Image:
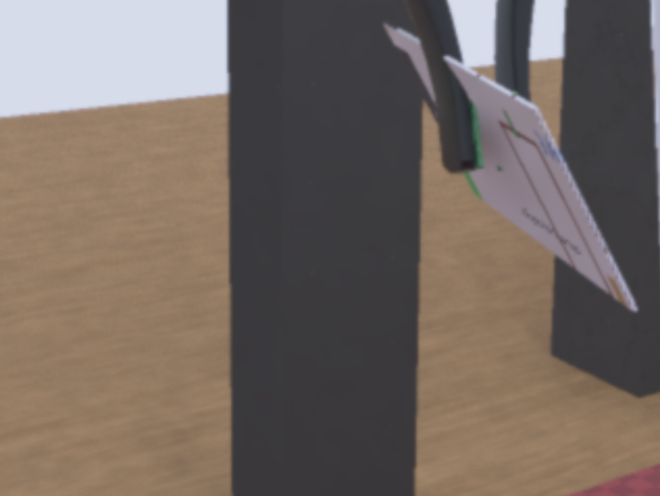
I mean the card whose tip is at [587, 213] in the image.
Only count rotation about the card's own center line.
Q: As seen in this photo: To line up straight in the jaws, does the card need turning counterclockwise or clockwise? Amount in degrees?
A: clockwise, 30°
